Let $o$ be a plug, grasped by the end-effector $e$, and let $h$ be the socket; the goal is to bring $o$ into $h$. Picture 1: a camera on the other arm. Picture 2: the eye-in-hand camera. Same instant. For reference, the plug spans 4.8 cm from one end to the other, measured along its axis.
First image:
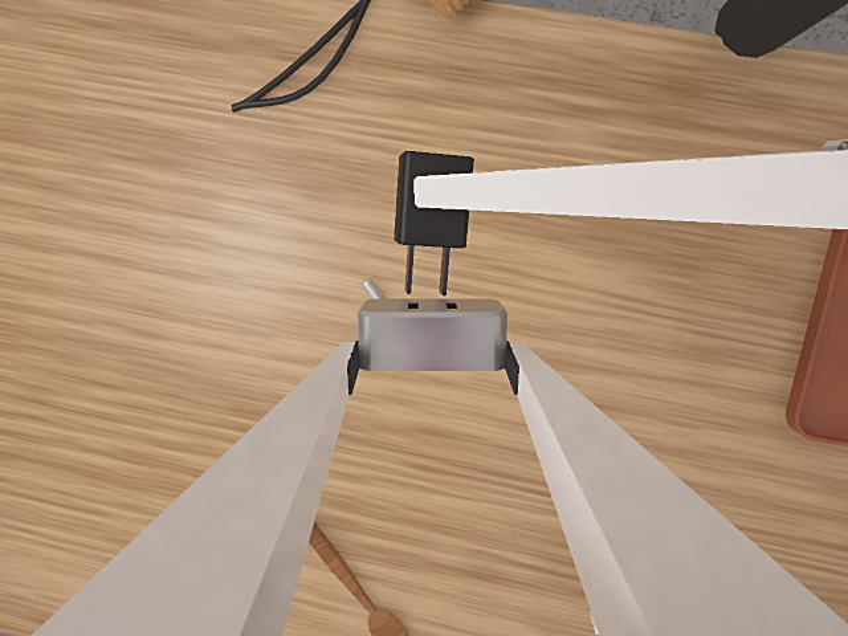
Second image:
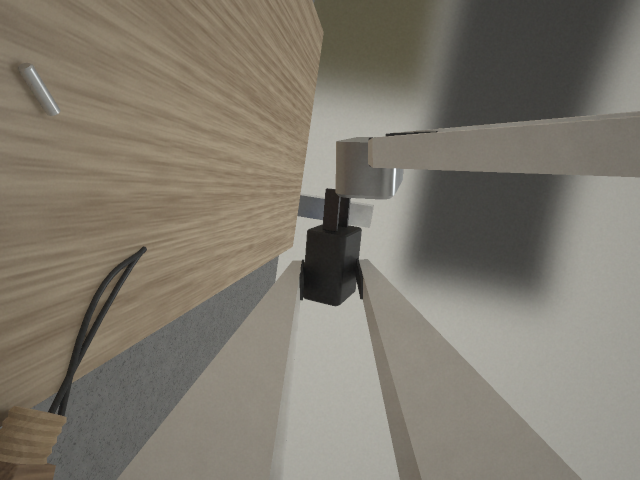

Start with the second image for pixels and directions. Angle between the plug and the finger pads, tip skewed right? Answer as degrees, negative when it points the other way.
6
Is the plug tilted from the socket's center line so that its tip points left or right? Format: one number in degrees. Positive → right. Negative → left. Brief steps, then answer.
Tip at [339, 188]
30 mm back along its center line: [333, 256]
If it were straight, that would be at [338, 255]
The difference has a component of 4.7 px left
At about 2.27 px/mm, that's 4.7 / 2.27 = 2.1 mm
Its tail end leans asin(2.1 / 30) = 4° that way, so its tip points right
So: 4
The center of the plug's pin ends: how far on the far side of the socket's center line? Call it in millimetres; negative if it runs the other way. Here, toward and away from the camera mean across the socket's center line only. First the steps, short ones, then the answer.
The second image: tip at [339, 188], socket at [374, 188]
The first image: tip at [425, 293], socket at [432, 305]
Let g be the gap along the axis, d the offset away from the second image's camera, and s the offset to the right in the second image
s ≈ -14.6 mm
In the second image it looks 0.1 mm out along the axis: 0.99 g - 0.16 d - 0.01 s = 0.1
In the first image it looks -2.6 mm across the axis (right is positive): -0.99 d - 0.16 s = -2.6
Solving: g = 0.8 mm, d = 5.0 mm
So: 5.0
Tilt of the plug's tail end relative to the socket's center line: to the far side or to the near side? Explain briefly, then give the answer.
Tip at [339, 188]
30 mm back along its center line: [333, 256]
If it were straight, that would be at [338, 255]
The difference has a component of 1.4 px to the near side
At about 0.74 px/mm, that's 1.4 / 0.74 = 1.9 mm
Its tail end leans asin(1.9 / 30) = 4° that way, so its tip points to the far side
So: near side
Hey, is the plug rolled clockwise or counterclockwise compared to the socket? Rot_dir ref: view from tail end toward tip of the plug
counterclockwise
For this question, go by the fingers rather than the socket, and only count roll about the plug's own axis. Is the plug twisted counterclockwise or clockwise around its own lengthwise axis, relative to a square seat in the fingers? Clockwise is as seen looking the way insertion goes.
counterclockwise
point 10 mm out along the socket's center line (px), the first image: [432, 276]
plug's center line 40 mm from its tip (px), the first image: [434, 179]
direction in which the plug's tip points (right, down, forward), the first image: [-0.08, 0.98, 0.20]
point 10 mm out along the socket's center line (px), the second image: [373, 212]
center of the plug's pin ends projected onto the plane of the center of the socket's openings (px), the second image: [339, 186]
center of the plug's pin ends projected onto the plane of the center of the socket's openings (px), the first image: [425, 295]
